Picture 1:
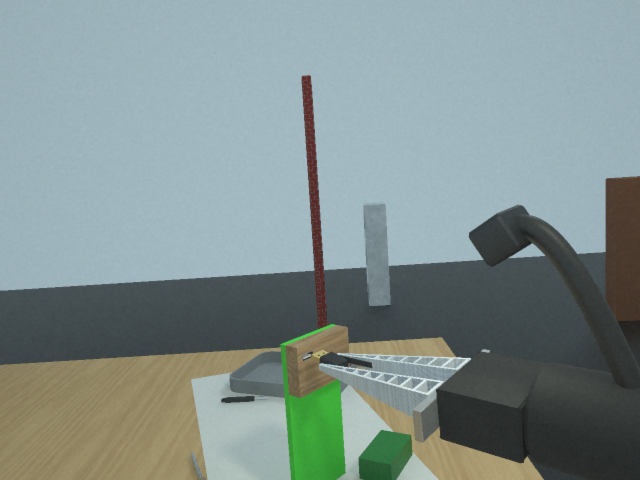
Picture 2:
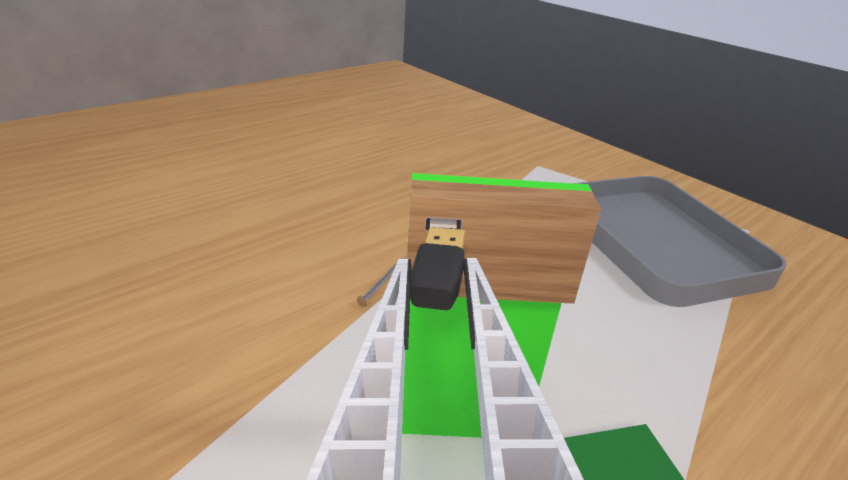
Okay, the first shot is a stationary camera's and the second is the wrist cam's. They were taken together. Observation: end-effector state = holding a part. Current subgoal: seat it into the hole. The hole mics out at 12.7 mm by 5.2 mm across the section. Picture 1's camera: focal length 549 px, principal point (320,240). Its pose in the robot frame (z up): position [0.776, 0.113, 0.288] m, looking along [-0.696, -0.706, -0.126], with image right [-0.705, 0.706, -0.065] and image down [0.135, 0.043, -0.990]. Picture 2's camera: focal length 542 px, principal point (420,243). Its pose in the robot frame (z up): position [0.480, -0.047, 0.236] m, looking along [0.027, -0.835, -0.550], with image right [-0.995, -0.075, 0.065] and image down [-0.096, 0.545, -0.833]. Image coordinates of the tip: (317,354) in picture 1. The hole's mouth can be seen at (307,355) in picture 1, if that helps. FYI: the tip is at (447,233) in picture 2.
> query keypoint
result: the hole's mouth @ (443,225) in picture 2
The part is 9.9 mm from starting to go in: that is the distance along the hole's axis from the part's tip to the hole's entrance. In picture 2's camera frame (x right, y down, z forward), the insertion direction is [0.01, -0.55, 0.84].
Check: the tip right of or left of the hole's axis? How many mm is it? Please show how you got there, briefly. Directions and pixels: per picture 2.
Tip at (447,233), hole at (443,225)
Gap along the axis ≈ 9.9 mm
Pushed straight in, it lands at (446,218)
Its miss has a component of 3.3 px right
Scale that way ≈ 2.81 px/mm
Offset = 3.3 / 2.81 = 1.2 mm
Final answer: Right, 1.2 mm
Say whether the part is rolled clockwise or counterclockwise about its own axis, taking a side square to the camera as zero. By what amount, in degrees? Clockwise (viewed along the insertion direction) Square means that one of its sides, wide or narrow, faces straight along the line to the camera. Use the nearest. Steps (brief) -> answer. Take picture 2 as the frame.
Across its tip, its midline runs from (430,231) to (464,234)
Square to the camera, that would run from (430,229) to (464,237)
So it's rolled about 11° counterclockwise
Final answer: Counterclockwise, 11 degrees
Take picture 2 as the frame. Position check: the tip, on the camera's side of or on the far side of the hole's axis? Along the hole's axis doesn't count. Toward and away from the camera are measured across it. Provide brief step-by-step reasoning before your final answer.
Picture 2: tip at (447,233), hole at (443,225)
Picture 1: tip at (317,354), hole at (307,355)
Let g be the gap along the axis, d the offset away from picture 2's camera, and s the offset to the right in picture 2
s ≈ 1.2 mm
In picture 2 it looks 2.9 mm out along the axis: 0.52 g + 0.85 d = 2.9
In picture 1 it looks 7.2 mm out along the axis: 0.76 g + 0.36 d + 0.55 s = 7.2
Solving: g = 9.8 mm, d = -2.6 mm
Final answer: Camera's side
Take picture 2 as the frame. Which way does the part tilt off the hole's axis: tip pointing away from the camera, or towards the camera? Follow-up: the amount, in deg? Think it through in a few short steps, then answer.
Tip at (447,233)
30 mm back along its center line: (432,294)
If it were straight, that would be at (450,288)
The difference has a component of 7.1 px away from the camera
At about 2.66 px/mm, that's 7.1 / 2.66 = 2.7 mm
Its rear end leans asin(2.7 / 30) = 5° that way, so its tip points towards the camera
Final answer: Towards, 5 degrees
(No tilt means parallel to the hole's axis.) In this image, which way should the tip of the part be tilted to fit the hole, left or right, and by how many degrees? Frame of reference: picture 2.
Left, 11 degrees
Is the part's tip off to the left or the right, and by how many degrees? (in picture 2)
The right, 11°
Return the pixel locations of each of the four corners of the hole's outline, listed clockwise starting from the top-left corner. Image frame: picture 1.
(302,355), (312,350), (313,356), (302,361)
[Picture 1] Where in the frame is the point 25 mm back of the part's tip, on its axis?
(336,364)
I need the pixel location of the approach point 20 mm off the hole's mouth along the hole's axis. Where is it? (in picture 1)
(325,360)
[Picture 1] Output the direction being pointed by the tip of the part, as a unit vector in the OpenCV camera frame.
[-0.63, -0.17, 0.76]
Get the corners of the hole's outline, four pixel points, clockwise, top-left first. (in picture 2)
(426,217), (461,220), (460,232), (425,230)
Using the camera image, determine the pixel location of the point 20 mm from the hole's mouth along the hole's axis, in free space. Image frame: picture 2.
(445,257)
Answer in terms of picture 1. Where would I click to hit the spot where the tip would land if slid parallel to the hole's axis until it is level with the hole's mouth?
(308,352)
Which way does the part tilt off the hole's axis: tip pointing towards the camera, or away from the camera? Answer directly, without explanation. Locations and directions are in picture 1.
Away
